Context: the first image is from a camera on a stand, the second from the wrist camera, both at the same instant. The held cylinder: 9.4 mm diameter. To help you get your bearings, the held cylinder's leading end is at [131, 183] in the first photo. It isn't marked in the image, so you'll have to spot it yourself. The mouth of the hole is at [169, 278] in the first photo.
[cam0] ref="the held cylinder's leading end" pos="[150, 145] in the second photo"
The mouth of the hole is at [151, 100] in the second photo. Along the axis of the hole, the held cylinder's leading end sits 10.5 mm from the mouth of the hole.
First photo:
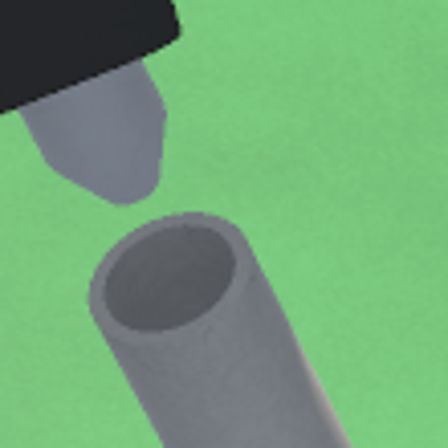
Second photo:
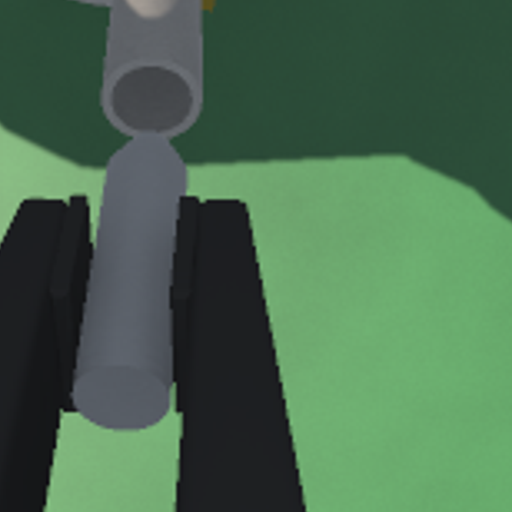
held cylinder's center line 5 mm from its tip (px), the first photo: [107, 136]
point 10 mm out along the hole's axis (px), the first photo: [123, 190]
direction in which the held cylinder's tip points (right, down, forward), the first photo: [0.44, 0.65, 0.62]
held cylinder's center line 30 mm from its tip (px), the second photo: [129, 327]
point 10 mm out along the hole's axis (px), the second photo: [149, 148]
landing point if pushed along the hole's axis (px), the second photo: [152, 95]
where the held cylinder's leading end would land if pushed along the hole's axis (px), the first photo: [179, 275]
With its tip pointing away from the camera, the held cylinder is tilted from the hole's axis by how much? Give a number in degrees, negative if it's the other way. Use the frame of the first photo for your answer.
-2
